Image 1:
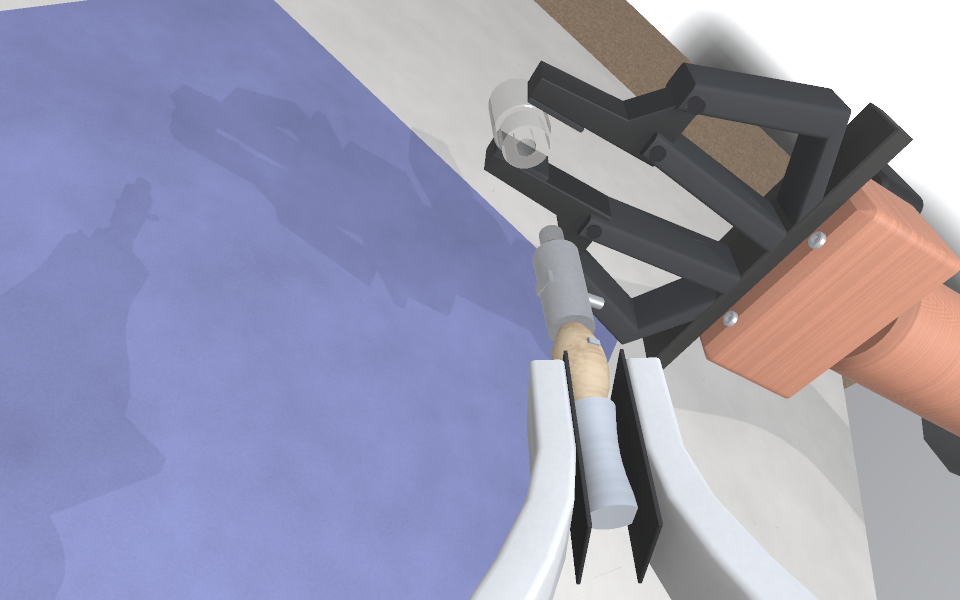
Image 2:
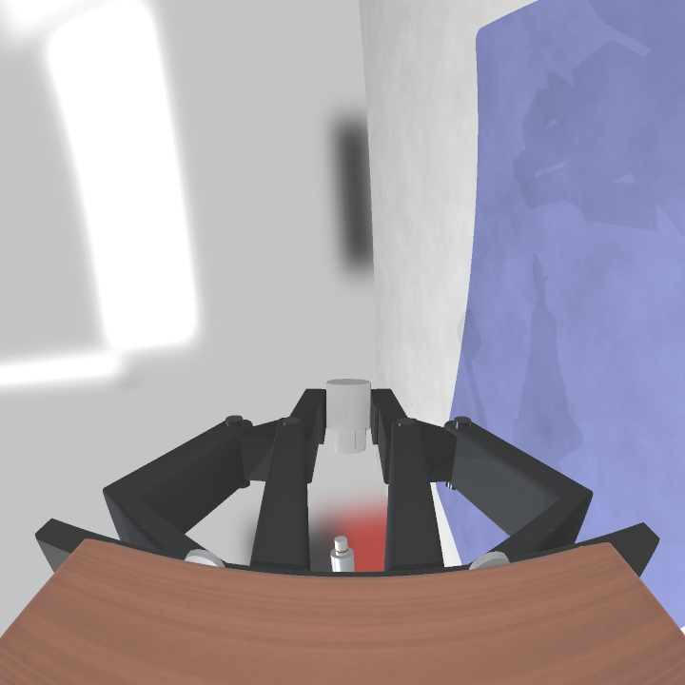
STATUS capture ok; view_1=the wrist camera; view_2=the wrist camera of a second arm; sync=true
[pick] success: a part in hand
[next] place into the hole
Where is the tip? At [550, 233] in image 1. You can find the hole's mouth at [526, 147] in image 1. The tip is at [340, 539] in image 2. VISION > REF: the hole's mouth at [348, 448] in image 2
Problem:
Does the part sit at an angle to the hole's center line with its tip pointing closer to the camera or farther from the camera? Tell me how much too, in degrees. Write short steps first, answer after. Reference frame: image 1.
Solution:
If it were straight, the part would be seen about 39° from end-on
It's seen about 44° from end-on
Its back end leans 44 - 39 = 5° farther from the camera, so its tip points closer to the camera
=> 5 degrees closer
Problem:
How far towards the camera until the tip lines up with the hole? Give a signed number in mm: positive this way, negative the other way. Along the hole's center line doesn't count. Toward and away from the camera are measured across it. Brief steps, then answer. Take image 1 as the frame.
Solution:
Image 1: tip at [550, 233], hole at [526, 147]
Image 2: tip at [340, 539], hole at [348, 448]
Let g be the gap along the axis, d the offset away from image 1's camera, and s the offset to the right in image 1
s ≈ 0.7 mm
In image 1 it looks 18.3 mm out along the axis: 0.52 g + 0.85 d = 18.3
In image 2 it looks 37.3 mm out along the axis: 0.94 g + 0.23 d + 0.23 s = 37.3
Solving: g = 40.3 mm, d = -3.1 mm
=> -3.1
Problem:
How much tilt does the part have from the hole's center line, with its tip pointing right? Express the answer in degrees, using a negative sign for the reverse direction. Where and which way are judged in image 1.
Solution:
1
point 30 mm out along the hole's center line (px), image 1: [543, 217]
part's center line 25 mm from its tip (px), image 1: [570, 326]
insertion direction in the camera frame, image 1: [-0.08, -0.69, 0.72]
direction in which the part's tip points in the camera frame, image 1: [-0.08, -0.75, 0.66]
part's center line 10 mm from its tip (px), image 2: [342, 558]
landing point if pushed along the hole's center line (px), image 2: [340, 446]
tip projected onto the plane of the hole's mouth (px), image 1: [526, 136]
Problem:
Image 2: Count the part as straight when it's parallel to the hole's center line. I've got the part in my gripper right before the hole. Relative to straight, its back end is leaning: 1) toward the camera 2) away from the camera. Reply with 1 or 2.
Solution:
1
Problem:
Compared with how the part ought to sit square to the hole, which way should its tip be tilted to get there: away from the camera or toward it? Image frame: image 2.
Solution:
Toward it
